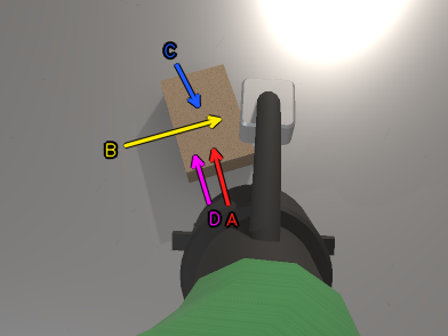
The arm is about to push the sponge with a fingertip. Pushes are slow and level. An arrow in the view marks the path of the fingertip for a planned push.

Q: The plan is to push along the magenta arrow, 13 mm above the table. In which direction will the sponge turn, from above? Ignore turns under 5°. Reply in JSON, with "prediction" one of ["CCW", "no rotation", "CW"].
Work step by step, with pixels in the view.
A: The push goes from [209, 202] to [195, 157].
In the view, it goes mostly up.
The center of mass is at [206, 122].
The push's line passes left of the center of mass.
Pushing up, left of the center of mass, turns it clockwise.
Answer: {"prediction": "CW"}
